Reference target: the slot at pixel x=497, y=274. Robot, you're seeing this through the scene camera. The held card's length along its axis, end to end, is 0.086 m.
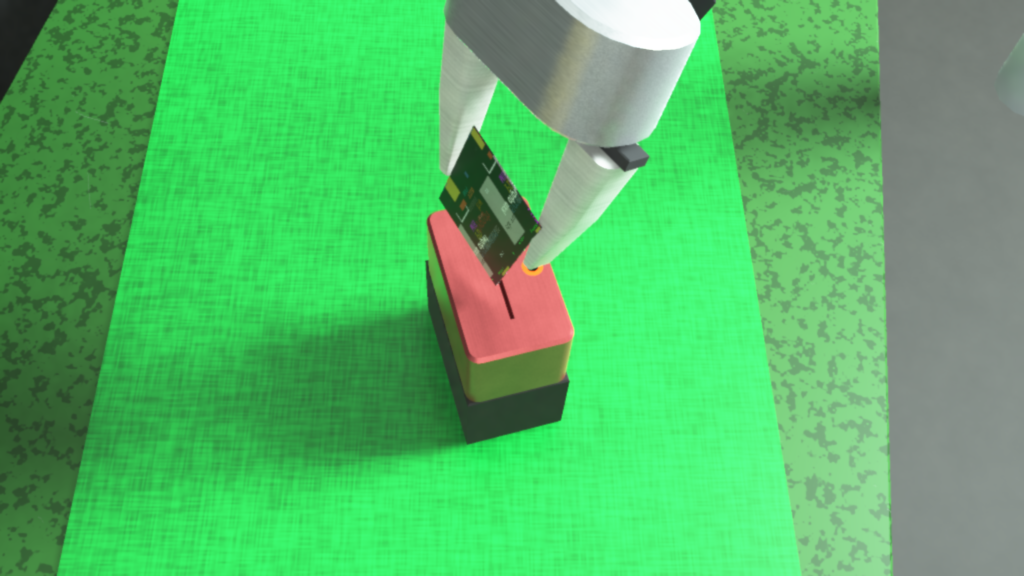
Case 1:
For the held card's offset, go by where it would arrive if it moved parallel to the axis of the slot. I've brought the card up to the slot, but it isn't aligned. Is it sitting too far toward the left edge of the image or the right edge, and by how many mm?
The left edge, 16 mm
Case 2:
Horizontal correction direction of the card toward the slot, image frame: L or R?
R
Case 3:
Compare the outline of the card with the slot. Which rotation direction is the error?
Counterclockwise
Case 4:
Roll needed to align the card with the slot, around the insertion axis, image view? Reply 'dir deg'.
cw 20
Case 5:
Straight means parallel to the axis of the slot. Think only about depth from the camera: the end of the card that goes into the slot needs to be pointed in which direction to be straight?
Toward the camera
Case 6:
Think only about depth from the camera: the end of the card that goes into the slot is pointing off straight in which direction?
Away from the camera
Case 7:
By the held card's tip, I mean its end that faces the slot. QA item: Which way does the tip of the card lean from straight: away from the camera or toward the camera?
The tip leans 13° away from the camera.
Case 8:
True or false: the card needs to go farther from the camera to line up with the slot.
False
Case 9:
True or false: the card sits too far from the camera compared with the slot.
True
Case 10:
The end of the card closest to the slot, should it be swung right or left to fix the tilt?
It should be swung right.
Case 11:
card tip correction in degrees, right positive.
12
